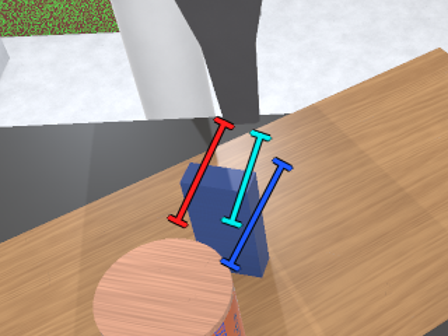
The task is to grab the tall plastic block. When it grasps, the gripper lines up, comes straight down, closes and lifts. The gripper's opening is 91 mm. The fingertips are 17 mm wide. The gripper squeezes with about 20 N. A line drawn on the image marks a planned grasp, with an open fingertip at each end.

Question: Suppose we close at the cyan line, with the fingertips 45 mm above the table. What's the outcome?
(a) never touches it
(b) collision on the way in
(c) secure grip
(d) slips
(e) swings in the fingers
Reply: b
